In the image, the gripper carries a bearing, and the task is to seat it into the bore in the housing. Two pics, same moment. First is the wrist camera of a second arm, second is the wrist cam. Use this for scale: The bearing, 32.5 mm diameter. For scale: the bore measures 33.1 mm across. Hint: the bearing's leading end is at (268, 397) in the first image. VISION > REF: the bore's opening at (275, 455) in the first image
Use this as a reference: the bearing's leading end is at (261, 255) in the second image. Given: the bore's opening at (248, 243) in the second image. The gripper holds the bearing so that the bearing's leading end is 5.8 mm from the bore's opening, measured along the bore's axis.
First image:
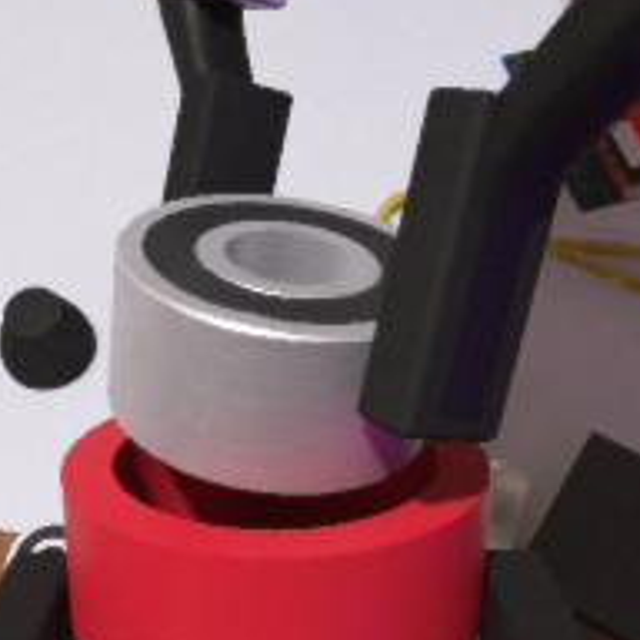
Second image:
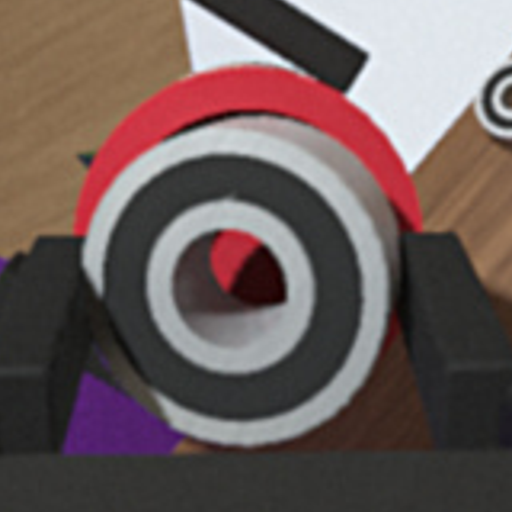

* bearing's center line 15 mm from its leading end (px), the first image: (288, 261)
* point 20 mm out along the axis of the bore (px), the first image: (274, 262)
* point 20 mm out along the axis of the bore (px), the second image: (249, 282)
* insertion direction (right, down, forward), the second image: [0.00, -0.03, 1.00]
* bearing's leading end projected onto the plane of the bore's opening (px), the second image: (260, 245)
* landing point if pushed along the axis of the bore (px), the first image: (269, 450)
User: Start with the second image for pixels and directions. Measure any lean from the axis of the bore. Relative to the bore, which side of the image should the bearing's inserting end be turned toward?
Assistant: Left
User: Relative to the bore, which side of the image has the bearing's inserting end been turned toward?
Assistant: Right
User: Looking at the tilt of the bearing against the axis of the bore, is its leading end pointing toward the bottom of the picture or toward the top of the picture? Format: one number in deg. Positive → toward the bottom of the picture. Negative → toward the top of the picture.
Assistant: -1
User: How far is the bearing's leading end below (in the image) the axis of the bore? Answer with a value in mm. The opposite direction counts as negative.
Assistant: 0.2
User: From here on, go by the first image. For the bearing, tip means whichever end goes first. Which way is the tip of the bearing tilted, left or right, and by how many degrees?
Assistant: Left, 8 degrees
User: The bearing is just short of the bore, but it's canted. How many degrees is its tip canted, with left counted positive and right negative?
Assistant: +8°
